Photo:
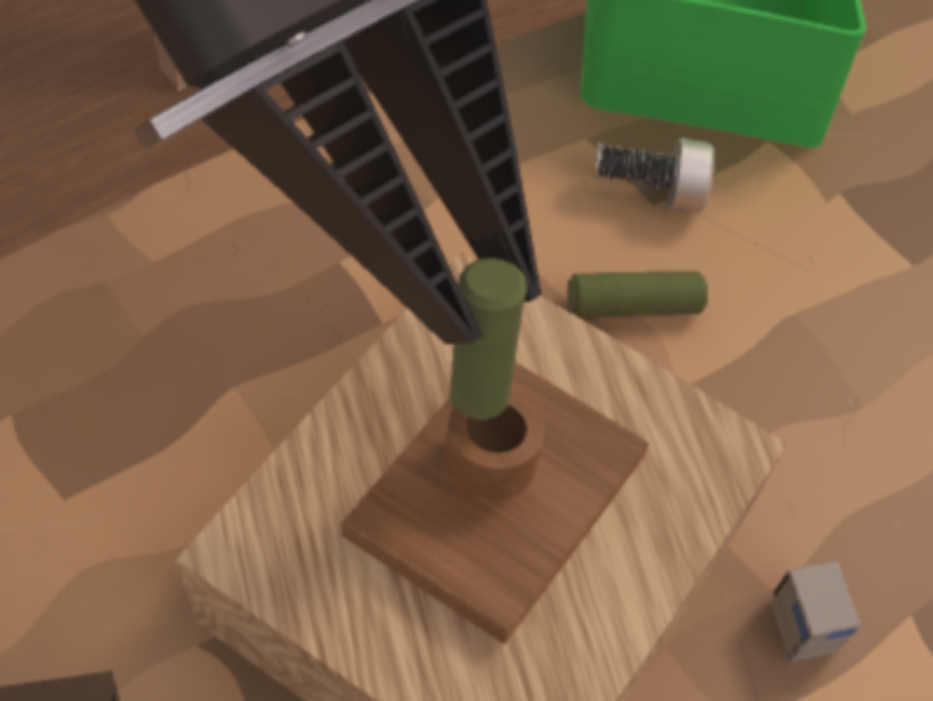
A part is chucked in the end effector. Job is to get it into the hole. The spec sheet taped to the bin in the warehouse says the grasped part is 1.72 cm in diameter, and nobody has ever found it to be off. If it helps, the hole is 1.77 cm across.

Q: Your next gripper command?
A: Move the part 6.2 mm to the right and 5.6 mm toward the viewer. Then slide it straight in.
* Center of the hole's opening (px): (496, 427)
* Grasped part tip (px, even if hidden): (479, 398)
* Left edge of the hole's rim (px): (466, 422)
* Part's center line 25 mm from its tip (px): (485, 346)
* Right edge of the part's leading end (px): (501, 401)
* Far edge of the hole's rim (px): (500, 402)
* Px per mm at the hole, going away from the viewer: 2.9
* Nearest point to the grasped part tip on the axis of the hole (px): (498, 417)
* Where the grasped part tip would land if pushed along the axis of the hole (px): (477, 408)
